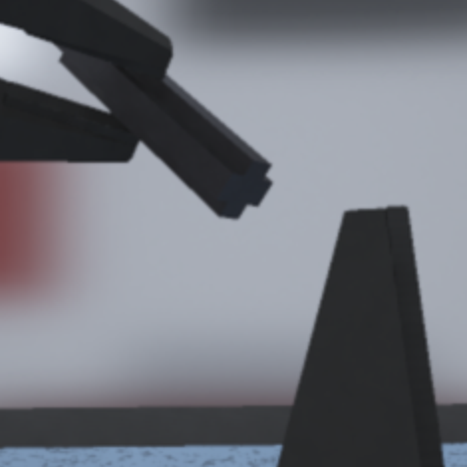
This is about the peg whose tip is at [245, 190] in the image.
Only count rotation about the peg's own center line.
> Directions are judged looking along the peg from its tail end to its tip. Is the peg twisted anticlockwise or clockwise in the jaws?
Anticlockwise
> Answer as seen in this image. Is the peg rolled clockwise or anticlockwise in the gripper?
Clockwise
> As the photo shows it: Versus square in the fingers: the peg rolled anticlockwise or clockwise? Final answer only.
Clockwise
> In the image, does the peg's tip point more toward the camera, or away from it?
Toward
